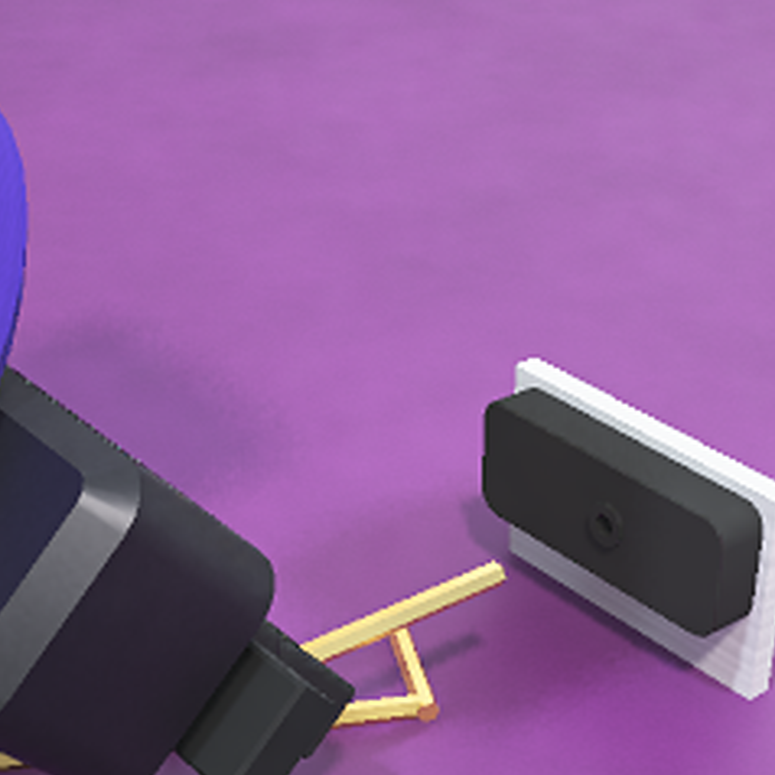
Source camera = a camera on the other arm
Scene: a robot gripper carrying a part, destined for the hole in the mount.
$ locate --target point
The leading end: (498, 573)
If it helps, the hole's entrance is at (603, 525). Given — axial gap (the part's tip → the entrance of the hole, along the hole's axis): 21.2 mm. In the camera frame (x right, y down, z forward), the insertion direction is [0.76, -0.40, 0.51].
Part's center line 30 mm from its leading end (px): (333, 645)
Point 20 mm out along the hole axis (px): (504, 569)
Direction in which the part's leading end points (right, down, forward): [0.76, -0.40, 0.50]
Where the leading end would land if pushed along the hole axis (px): (603, 526)
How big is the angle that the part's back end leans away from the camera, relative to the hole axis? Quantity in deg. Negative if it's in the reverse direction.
0
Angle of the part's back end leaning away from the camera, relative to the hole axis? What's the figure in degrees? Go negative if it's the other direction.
0
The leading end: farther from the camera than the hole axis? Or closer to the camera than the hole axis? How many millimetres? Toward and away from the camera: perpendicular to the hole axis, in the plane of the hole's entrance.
Farther, 0.1 mm
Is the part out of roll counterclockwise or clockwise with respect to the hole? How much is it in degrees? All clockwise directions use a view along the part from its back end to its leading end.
Hard to tell from this view: probably between 20° clockwise and 31° counterclockwise. I'd look again from closer, or from another side.
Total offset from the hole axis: 0.1 mm
